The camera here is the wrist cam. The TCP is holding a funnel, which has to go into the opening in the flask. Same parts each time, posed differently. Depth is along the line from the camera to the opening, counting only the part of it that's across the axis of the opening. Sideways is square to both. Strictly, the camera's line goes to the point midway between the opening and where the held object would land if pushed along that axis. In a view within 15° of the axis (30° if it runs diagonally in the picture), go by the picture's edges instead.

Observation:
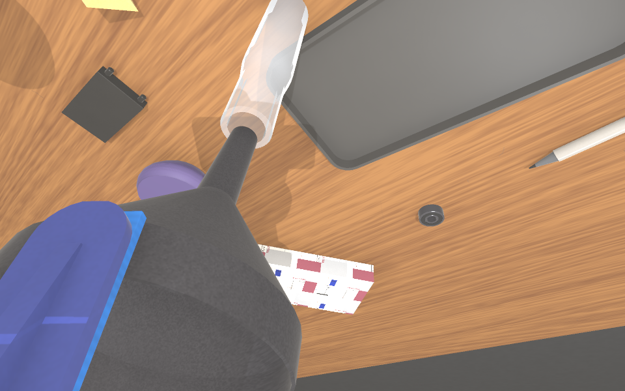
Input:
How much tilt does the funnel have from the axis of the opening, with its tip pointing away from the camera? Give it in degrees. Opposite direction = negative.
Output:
6
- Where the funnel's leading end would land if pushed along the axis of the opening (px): x=245, y=135
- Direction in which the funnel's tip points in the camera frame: [0.11, -0.66, 0.75]

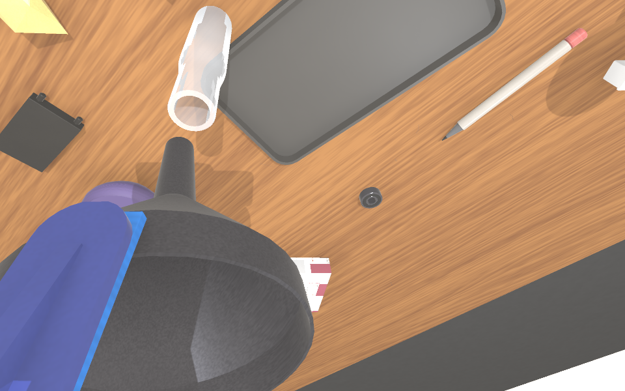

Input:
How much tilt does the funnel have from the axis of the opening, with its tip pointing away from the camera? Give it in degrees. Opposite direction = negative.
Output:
7
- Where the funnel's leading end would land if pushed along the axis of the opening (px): x=188, y=115
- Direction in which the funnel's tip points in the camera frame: [-0.24, -0.61, 0.76]

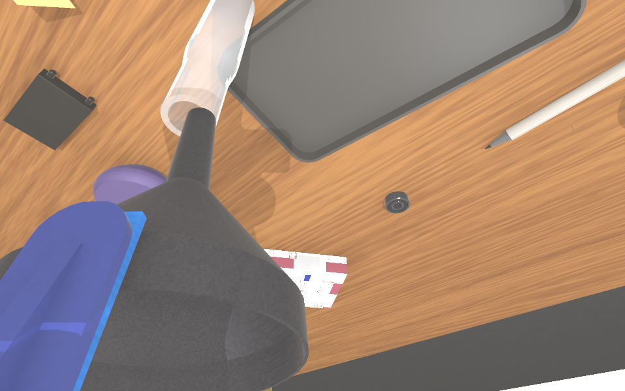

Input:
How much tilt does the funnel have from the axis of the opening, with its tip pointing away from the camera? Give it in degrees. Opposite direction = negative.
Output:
3
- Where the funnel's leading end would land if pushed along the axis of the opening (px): x=201, y=118
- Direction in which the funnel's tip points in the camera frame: [-0.09, -0.73, 0.68]

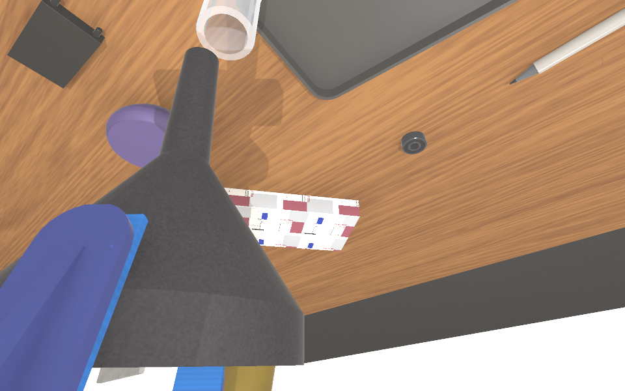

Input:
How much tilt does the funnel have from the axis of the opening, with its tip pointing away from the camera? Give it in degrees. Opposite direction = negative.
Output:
-9
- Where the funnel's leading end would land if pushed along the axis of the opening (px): x=211, y=28
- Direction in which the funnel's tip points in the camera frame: [-0.01, -0.90, 0.43]

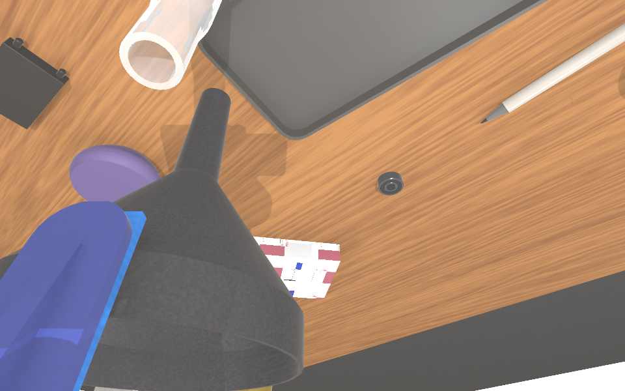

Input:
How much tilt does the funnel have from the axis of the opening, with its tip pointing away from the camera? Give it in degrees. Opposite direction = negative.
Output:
-5
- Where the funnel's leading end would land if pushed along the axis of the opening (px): x=217, y=96
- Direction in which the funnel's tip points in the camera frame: [0.00, -0.80, 0.60]

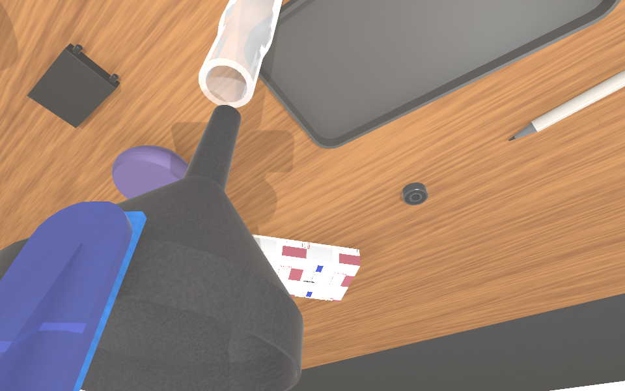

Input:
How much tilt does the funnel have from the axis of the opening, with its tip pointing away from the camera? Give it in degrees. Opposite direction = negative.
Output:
0
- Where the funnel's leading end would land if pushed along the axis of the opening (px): x=231, y=104
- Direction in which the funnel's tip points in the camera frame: [0.04, -0.74, 0.67]

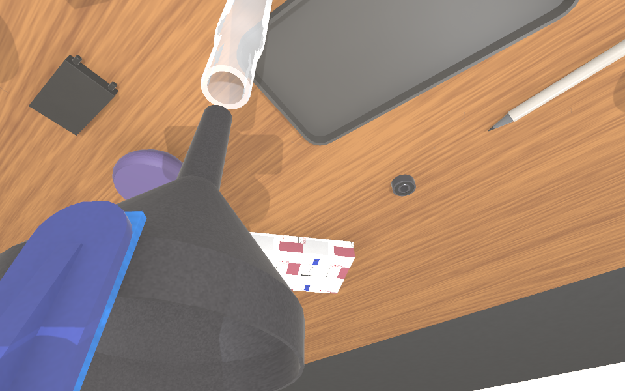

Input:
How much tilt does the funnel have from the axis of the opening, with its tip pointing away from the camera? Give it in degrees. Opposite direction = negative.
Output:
0
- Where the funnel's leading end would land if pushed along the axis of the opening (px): x=226, y=88
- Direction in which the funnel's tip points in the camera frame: [-0.01, -0.74, 0.67]

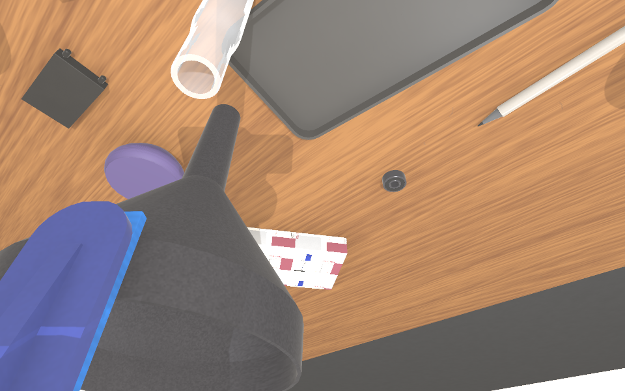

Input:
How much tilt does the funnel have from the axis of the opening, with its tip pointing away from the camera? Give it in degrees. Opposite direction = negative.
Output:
-1
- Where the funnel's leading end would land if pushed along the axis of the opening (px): x=236, y=81
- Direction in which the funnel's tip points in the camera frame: [0.03, -0.74, 0.67]
